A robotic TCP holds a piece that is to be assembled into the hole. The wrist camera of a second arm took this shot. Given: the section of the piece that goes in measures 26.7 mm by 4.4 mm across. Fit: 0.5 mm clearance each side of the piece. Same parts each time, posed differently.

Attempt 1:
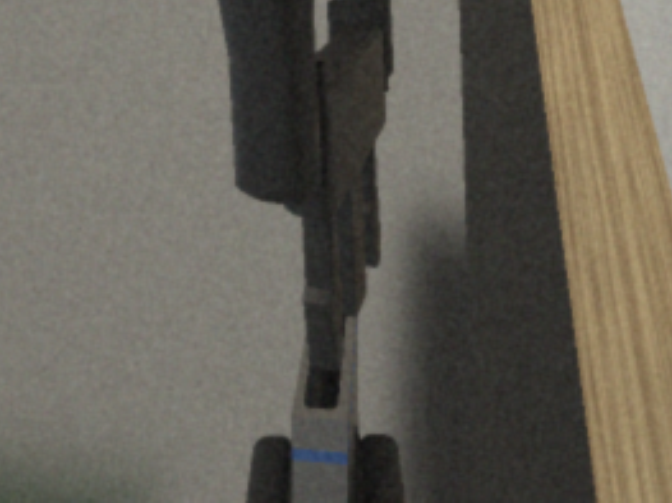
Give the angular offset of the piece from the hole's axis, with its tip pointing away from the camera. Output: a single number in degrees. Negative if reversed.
-2
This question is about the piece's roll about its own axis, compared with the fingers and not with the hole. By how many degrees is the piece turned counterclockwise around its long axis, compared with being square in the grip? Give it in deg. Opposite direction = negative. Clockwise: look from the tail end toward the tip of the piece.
0
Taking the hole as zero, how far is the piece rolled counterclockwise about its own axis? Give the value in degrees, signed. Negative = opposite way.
-13
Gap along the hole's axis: 12.4 mm

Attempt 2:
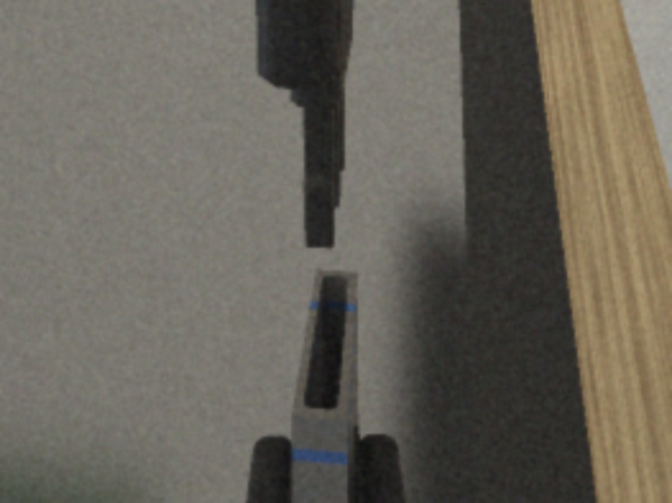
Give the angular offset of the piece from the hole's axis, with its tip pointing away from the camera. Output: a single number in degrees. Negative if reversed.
0
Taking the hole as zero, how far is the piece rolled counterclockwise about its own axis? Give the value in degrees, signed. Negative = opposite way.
0
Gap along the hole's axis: 24.0 mm
